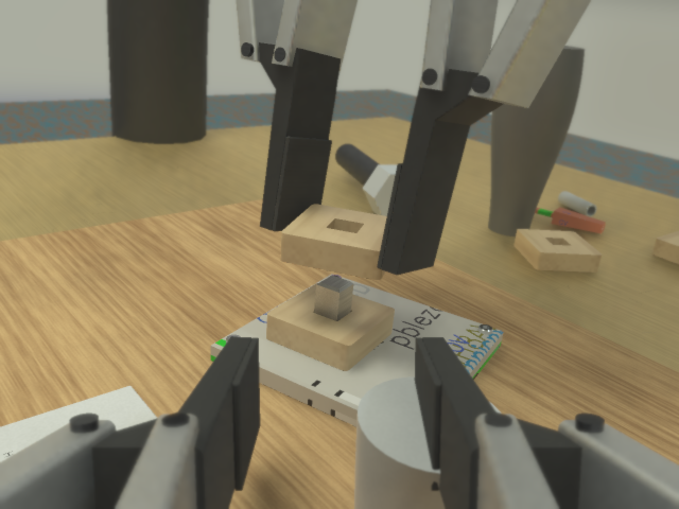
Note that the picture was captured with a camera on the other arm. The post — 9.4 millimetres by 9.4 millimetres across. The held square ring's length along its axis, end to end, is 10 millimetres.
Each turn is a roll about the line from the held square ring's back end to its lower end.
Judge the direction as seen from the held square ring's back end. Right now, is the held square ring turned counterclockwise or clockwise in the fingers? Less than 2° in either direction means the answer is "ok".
counterclockwise
